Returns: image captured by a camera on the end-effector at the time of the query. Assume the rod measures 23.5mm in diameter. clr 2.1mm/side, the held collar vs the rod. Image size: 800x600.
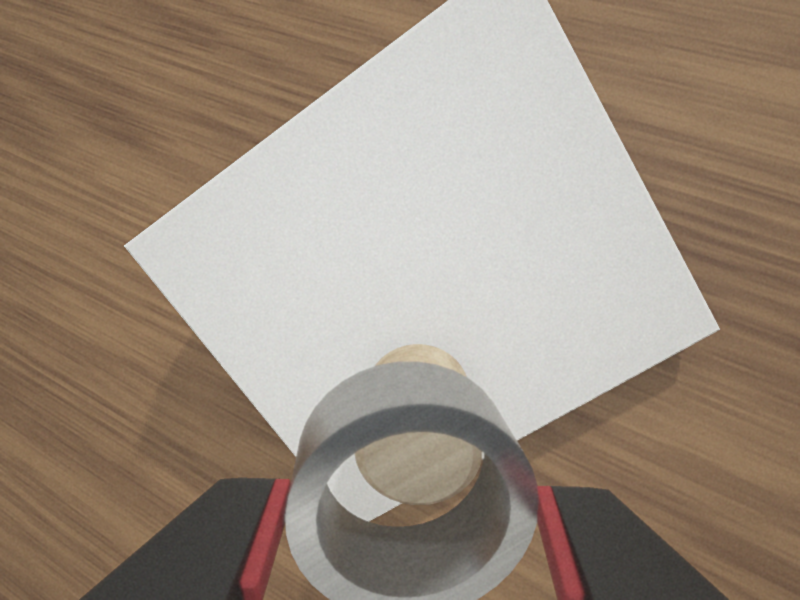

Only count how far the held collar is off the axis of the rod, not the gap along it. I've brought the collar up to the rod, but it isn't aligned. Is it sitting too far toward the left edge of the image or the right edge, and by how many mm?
The left edge, 2.4 mm

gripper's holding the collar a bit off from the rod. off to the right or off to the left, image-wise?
to the left

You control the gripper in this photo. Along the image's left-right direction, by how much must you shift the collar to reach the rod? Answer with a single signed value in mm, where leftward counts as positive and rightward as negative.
-2.4 mm

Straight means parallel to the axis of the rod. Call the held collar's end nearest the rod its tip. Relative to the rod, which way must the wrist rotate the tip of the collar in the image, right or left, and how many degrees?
Right, 7 degrees

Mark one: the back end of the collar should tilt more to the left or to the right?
left

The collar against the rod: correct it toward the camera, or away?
away
